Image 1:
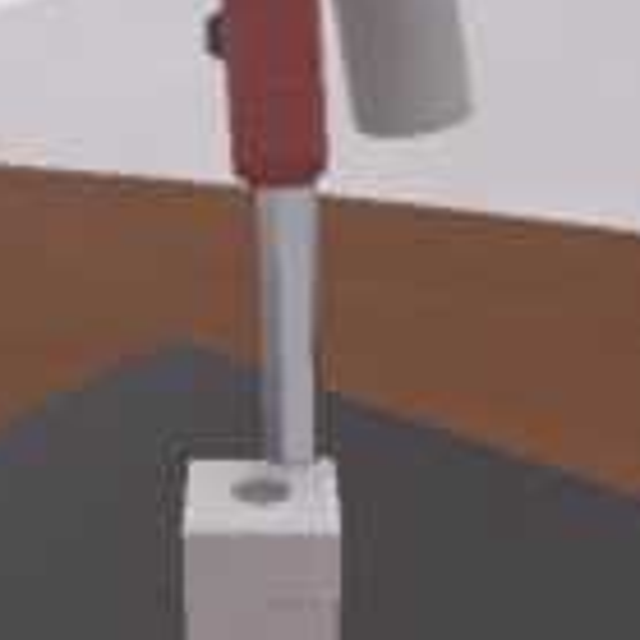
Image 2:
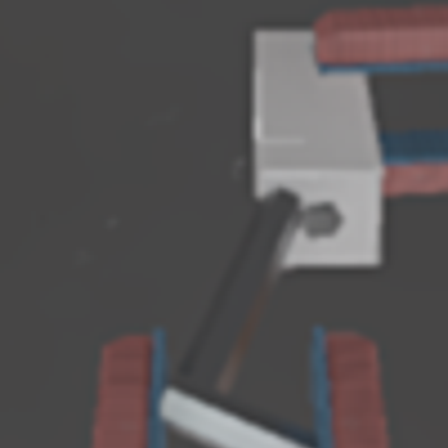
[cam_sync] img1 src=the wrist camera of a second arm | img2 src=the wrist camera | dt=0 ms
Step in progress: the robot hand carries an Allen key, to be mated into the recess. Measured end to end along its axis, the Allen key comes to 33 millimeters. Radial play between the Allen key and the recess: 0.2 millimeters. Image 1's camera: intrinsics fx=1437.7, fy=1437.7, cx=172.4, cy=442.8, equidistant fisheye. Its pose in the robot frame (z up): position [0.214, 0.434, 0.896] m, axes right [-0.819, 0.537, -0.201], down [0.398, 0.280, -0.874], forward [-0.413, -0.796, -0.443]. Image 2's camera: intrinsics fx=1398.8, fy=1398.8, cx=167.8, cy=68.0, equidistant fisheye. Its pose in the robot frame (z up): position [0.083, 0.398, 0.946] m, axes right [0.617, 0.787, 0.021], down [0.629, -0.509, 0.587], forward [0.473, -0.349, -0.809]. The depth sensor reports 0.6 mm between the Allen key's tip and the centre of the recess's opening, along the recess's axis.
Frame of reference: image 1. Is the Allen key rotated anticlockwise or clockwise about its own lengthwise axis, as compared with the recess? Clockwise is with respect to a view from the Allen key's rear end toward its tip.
clockwise
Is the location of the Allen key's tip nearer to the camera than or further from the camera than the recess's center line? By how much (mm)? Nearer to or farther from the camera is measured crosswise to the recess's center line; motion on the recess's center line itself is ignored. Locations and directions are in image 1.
further, 3.7 mm
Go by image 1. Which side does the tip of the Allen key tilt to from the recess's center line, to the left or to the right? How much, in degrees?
right, 1°
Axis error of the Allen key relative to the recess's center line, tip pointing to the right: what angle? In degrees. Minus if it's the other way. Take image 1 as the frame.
+1
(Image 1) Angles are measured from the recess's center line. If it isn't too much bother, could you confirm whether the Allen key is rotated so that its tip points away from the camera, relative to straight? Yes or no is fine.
No
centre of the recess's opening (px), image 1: x=261, y=491
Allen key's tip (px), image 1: x=293, y=461
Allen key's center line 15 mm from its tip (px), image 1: x=289, y=264
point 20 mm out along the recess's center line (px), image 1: x=259, y=229
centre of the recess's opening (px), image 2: x=320, y=220
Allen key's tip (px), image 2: x=284, y=203
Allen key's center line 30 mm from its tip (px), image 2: x=195, y=399
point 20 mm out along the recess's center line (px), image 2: x=333, y=344
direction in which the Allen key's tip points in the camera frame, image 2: [0.30, -0.45, 0.84]
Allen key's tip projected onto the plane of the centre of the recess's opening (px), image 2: x=283, y=200
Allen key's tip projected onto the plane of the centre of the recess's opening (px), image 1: x=293, y=469
